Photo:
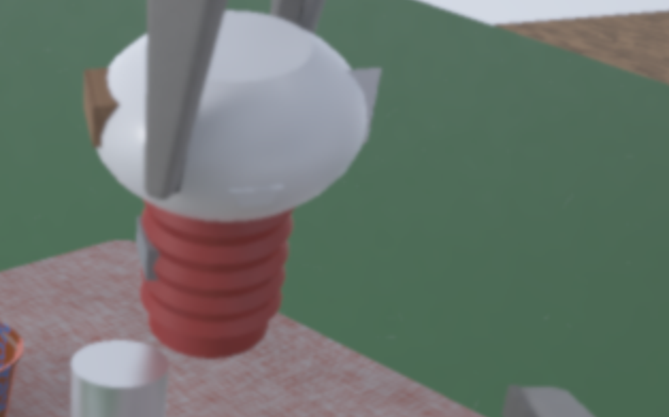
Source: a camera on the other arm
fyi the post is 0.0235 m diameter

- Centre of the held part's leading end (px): (207, 321)
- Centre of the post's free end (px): (120, 363)
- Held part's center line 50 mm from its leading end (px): (224, 138)
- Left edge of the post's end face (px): (71, 361)
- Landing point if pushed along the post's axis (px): (206, 333)
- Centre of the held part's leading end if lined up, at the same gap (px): (120, 350)
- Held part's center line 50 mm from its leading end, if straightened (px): (223, 119)
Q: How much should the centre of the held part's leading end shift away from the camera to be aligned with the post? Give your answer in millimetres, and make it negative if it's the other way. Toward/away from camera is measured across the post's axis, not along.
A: -17.3
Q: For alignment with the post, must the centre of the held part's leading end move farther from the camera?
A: No
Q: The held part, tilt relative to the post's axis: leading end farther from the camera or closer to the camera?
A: Farther
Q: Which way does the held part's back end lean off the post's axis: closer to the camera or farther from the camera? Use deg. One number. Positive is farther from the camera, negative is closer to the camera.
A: -12
